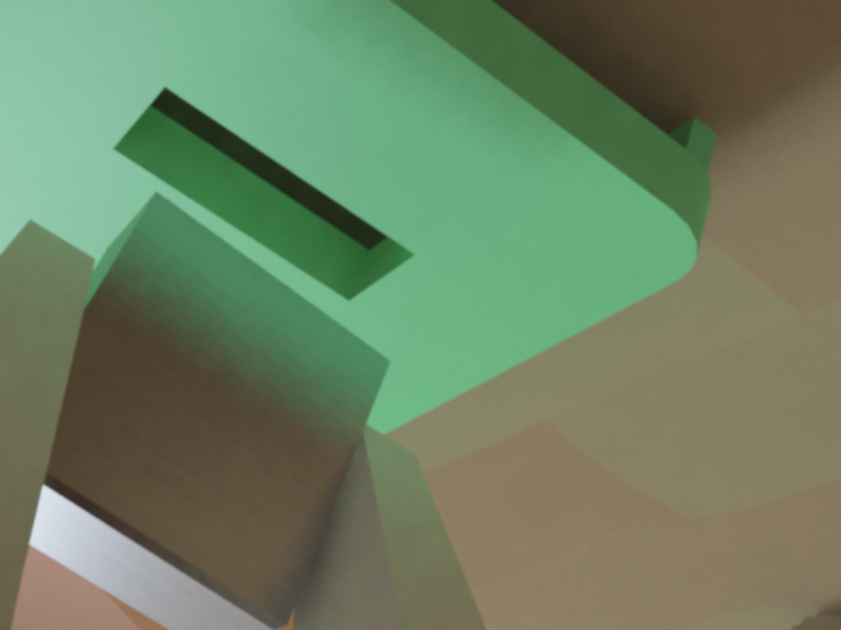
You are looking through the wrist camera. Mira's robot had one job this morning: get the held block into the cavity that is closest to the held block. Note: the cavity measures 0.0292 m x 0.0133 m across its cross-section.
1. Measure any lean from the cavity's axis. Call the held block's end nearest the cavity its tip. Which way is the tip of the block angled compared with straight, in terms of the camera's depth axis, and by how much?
Away from the camera, 10°
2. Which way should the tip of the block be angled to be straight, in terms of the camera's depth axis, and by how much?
Toward the camera, 10°
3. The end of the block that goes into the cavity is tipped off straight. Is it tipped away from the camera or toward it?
away
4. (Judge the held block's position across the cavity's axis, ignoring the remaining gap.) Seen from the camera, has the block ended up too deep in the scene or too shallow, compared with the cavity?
Too shallow
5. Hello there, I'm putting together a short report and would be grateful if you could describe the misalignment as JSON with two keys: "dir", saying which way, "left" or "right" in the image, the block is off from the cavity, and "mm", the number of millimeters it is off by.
{"dir": "right", "mm": 2.8}
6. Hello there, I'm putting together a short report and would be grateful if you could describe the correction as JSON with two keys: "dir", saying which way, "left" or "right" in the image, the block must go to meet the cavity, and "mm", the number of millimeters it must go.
{"dir": "left", "mm": 2.8}
